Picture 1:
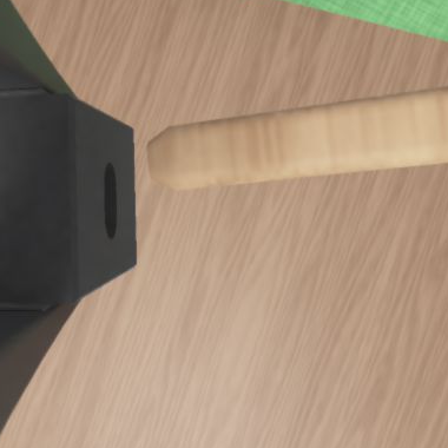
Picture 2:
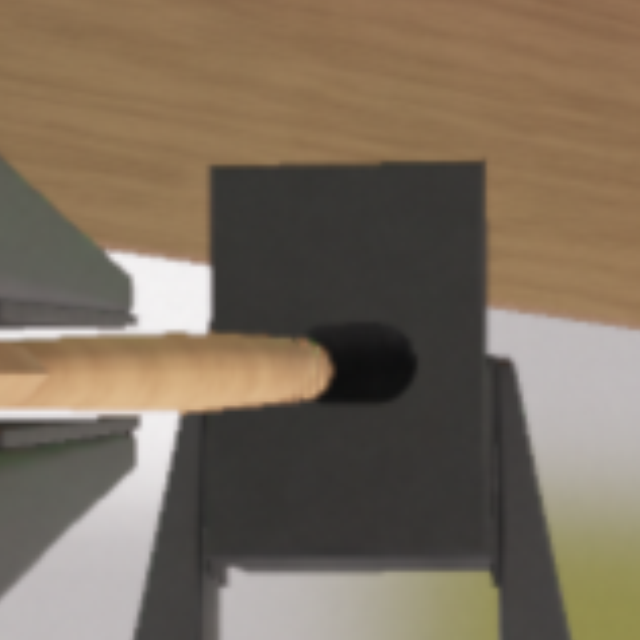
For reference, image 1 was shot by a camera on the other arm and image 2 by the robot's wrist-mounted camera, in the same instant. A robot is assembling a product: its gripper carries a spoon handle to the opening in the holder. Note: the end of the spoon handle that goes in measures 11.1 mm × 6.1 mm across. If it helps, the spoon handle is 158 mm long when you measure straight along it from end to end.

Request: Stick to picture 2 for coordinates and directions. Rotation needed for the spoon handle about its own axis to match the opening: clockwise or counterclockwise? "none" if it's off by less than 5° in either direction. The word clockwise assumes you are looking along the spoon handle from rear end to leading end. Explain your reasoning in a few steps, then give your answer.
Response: Across its leading end, its midline runs from x=282, y=352 to x=283, y=387
Matched to the opening, that would run from x=282, y=352 to x=283, y=387
So it's rolled about 0°
Answer: none
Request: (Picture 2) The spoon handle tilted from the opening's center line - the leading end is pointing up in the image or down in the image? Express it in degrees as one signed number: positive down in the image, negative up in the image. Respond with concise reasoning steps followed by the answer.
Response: Leading end at x=282, y=369
50 mm back along its center line: x=175, y=371
If it were straight, that would be at x=220, y=280
The difference has a component of 88.7 px down in the image
At about 12.37 px/mm, that's 88.7 / 12.37 = 7.2 mm
Its rear end leans asin(7.2 / 50) = 8° that way, so its leading end points up in the image
Answer: -8
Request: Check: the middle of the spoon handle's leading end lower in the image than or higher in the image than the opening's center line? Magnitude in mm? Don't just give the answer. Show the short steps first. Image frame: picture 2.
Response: Leading end at x=282, y=369, opening at x=352, y=363
Gap along the axis ≈ 7.8 mm
Pushed straight in, it lands at x=289, y=379
Its miss has a component of 15.4 px down in the image
Scale that way ≈ 9.15 px/mm
Offset = 15.4 / 9.15 = 1.7 mm
Answer: 1.7 mm lower
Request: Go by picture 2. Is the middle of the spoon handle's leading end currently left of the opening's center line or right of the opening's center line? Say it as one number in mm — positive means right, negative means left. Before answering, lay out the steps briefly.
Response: Leading end at x=282, y=369, opening at x=352, y=363
Gap along the axis ≈ 7.8 mm
Pushed straight in, it lands at x=289, y=379
Its miss has a component of 62.8 px left
Scale that way ≈ 9.27 px/mm
Offset = 62.8 / 9.27 = 6.8 mm
Answer: -6.8
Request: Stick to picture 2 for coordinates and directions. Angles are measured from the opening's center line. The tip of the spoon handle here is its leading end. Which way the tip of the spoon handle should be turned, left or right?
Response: It should be turned to the left.
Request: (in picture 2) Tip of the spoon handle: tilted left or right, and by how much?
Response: Right by 4°
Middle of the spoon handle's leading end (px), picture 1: x=151, y=160
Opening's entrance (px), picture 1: x=110, y=200
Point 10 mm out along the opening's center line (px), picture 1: x=166, y=199
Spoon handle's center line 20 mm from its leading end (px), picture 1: x=268, y=146
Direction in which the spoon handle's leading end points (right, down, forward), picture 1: [-0.93, 0.11, 0.36]
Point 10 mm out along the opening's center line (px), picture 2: x=346, y=349
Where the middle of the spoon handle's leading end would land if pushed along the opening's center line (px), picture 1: x=107, y=162
